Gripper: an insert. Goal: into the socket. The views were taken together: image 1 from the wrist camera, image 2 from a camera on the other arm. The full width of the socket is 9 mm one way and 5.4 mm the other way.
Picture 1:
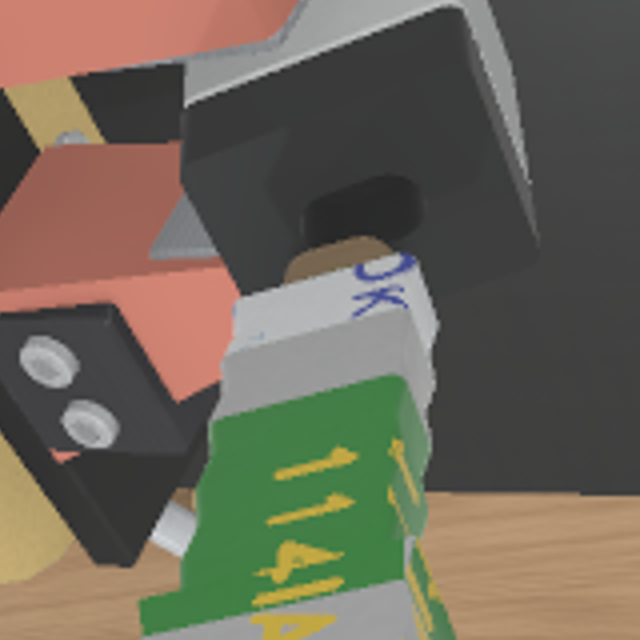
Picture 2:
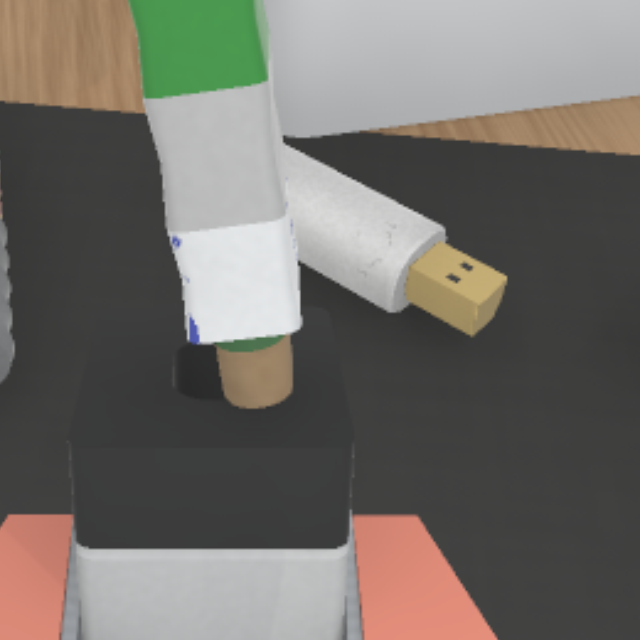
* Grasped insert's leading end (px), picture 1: (340,270)
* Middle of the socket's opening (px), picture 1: (362,217)
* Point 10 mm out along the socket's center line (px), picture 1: (367,308)
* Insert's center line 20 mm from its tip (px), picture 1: (320,433)
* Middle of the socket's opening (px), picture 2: (212,368)
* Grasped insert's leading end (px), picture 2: (259,377)
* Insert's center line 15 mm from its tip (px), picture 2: (225,157)
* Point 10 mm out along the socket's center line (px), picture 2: (212,228)
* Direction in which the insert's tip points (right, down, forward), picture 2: [0.15, 0.87, 0.48]
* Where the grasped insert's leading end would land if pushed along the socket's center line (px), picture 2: (259,388)
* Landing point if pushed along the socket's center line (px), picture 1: (340,263)
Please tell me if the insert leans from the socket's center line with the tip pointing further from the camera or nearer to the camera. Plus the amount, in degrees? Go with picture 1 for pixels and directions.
7° further
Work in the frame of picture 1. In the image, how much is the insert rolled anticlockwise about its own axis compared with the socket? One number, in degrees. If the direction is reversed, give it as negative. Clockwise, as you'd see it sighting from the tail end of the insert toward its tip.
-2
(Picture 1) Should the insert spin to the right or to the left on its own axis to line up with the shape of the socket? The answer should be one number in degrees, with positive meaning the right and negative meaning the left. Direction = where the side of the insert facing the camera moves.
-2
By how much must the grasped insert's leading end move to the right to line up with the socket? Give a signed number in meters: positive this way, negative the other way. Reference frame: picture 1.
0.0017
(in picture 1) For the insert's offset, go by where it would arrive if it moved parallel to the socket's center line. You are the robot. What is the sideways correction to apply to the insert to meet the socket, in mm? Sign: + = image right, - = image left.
+1.7 mm
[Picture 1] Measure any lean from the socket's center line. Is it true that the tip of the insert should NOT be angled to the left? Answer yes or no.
no
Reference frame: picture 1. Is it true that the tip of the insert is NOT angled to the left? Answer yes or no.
yes
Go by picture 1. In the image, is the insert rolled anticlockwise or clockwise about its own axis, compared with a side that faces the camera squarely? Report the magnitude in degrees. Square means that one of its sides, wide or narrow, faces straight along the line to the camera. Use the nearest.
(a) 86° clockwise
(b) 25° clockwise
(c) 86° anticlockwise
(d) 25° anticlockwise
d
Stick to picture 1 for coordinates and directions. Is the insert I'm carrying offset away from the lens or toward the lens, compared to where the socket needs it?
It's offset away from the lens.
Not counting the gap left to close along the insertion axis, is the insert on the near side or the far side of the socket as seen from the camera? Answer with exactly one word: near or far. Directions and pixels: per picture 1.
far
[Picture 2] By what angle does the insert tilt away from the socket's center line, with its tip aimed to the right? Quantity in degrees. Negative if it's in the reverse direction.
9
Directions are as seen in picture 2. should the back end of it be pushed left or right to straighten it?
right
